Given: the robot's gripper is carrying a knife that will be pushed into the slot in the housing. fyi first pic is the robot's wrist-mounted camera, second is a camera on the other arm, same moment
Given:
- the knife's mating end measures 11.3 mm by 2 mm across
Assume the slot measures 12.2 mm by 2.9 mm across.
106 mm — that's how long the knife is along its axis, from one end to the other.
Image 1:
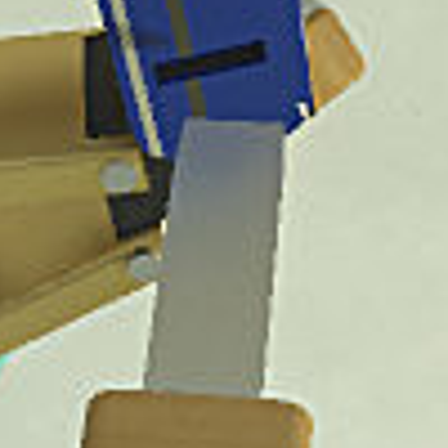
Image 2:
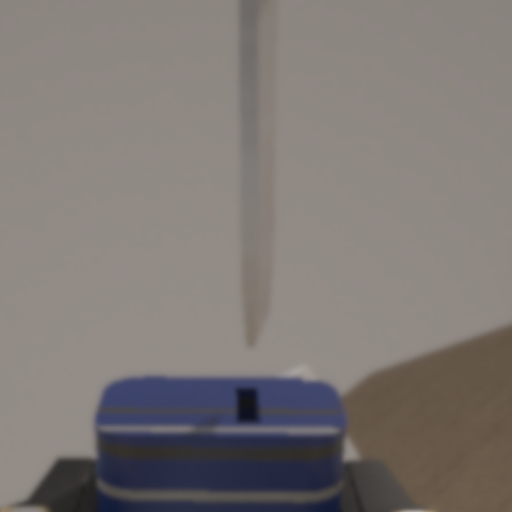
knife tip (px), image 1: (234, 125)
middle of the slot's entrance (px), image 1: (209, 63)
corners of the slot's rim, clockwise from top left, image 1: (151, 64), (263, 39), (267, 62), (156, 87)
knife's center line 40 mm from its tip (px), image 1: (200, 409)
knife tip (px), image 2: (258, 329)
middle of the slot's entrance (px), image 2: (247, 404)
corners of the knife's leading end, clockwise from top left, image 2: (262, 311), (269, 312), (254, 348), (246, 347)
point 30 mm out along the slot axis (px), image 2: (254, 155)
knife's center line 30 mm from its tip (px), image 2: (259, 67)
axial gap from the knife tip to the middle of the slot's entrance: 9.2 mm
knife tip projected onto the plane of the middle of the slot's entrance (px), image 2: (256, 398)
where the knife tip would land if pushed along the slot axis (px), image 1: (230, 68)

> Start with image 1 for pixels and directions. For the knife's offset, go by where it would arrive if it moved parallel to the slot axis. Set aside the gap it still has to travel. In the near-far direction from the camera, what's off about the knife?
It's too far from the camera.

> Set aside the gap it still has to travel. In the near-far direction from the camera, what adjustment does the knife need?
Move it nearer the camera.

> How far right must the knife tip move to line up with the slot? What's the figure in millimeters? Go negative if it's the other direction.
-2.2

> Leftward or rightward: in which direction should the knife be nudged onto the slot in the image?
Leftward

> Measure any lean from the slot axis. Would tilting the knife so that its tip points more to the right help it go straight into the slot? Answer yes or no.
no

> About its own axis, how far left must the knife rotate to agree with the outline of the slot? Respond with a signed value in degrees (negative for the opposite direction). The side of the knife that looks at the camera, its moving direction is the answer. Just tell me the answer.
12.3

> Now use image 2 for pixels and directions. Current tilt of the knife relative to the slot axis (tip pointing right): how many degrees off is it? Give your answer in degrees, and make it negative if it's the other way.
1.6
